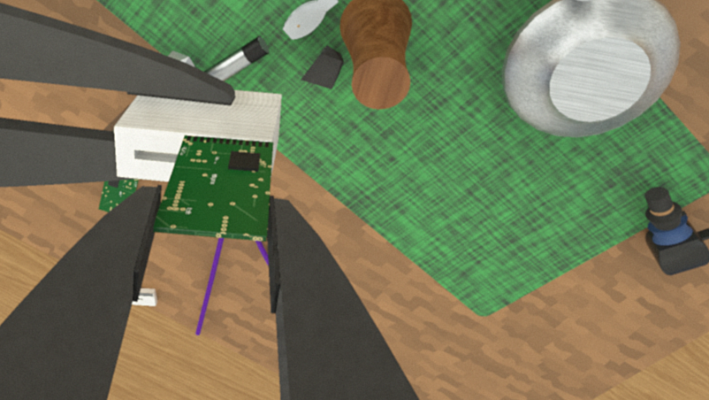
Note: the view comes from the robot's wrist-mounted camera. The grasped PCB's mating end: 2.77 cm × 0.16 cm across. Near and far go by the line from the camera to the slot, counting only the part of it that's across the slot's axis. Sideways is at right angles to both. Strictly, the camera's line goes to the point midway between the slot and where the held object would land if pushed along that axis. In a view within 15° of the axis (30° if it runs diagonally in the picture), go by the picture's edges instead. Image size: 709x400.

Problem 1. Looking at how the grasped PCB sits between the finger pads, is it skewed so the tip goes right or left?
right

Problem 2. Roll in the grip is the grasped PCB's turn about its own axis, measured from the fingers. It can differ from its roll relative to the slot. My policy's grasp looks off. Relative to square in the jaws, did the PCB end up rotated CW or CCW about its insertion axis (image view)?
CCW

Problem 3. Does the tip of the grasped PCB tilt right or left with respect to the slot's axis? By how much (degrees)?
4 degrees left

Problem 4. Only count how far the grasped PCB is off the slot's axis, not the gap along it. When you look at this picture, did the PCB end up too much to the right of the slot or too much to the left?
right

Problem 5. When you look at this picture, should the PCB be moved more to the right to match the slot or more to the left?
left

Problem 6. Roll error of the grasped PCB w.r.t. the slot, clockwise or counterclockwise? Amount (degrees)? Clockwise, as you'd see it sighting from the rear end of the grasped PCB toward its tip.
1 degree clockwise

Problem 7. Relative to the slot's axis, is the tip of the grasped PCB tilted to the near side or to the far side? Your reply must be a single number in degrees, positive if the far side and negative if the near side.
0

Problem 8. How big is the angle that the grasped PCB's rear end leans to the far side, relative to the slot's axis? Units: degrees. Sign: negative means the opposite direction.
0

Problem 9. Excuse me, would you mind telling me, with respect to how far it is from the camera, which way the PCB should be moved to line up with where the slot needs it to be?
Farther from the camera

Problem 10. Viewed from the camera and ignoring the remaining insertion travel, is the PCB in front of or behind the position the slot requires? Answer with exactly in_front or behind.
in_front
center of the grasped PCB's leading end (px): (228, 140)
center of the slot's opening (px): (178, 158)
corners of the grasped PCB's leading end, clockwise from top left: (184, 134), (273, 141), (273, 146), (184, 139)
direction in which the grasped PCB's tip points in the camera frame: [0.06, -0.49, 0.87]
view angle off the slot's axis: 30 degrees
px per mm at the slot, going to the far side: 2.6
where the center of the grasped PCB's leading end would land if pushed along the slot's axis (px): (231, 132)
